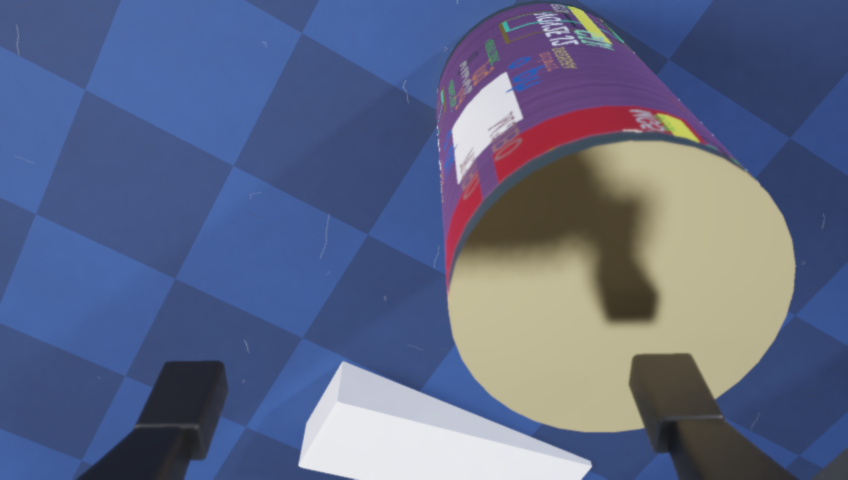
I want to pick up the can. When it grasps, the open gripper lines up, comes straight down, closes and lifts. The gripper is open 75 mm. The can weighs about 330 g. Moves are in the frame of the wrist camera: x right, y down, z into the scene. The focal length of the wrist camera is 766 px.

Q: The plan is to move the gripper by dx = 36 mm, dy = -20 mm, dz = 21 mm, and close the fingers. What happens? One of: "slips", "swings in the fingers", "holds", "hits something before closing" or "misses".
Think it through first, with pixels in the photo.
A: Open fingertips: [420, 264] and [771, 258]
Their height above the table: 104 mm
Way in: clear.
The fingers overlap it by 18 mm from their tips.
Width at the pads: 65 mm
Once gripped, the pads press on it head-on.
Weight: about 330 g
Center of mass: [566, 175], 2 mm horizontally from the middle of where it's gripped
The pads can hold that.
Answer: holds
